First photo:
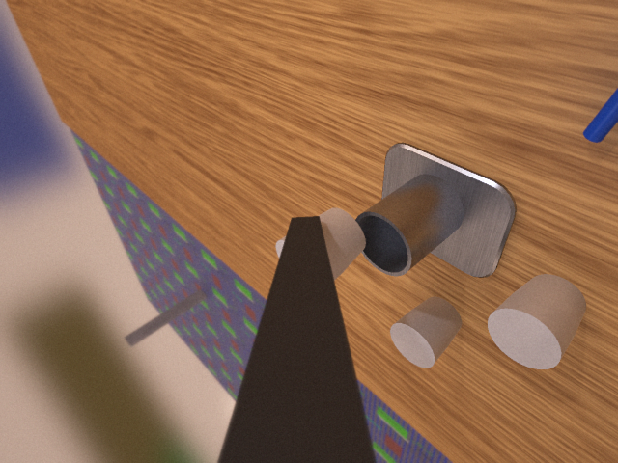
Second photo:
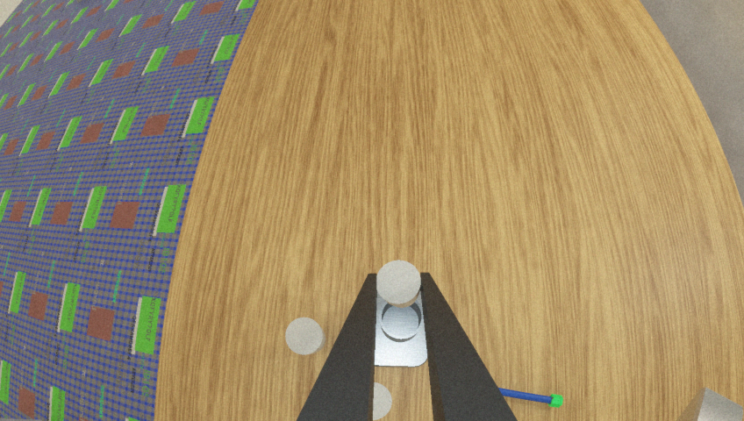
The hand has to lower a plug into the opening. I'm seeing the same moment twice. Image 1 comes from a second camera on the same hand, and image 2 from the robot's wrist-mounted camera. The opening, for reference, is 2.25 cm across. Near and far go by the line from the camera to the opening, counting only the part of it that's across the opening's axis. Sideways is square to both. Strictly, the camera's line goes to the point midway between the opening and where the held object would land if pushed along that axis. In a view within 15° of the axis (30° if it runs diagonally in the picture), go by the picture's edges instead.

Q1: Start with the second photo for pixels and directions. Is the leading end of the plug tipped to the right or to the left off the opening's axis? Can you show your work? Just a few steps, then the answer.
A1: Leading end at (402,291)
20 mm back along its center line: (398,283)
If it were straight, that would be at (403,283)
The difference has a component of 4.3 px to the left
At about 1.95 px/mm, that's 4.3 / 1.95 = 2.2 mm
Its rear end leans asin(2.2 / 20) = 6° that way, so its leading end points to the right
So: Right

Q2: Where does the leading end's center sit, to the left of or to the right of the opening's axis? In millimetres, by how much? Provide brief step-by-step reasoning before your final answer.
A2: Leading end at (402,291), opening at (401,316)
Gap along the axis ≈ 2.5 mm
Pushed straight in, it lands at (401,292)
Its miss has a component of 0.8 px to the right
Scale that way ≈ 1.77 px/mm
Offset = 0.8 / 1.77 = 0.5 mm
So: Right, 0.5 mm

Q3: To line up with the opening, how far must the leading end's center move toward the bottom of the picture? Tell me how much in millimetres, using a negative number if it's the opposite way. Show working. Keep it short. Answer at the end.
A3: Leading end at (402,291), opening at (401,316)
Gap along the axis ≈ 2.5 mm
Pushed straight in, it lands at (401,292)
Its miss has a component of 24.2 px toward the top of the picture
Scale that way ≈ 1.72 px/mm
Offset = 24.2 / 1.72 = 14.1 mm
So: 14.1
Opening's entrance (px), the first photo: (381,244)
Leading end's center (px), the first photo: (346,229)
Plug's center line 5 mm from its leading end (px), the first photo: (336,237)
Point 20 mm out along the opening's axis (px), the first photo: (340,275)
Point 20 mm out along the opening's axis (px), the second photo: (402,311)
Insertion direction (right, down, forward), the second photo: [0.05, 0.41, 0.91]
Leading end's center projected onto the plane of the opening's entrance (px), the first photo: (350,226)
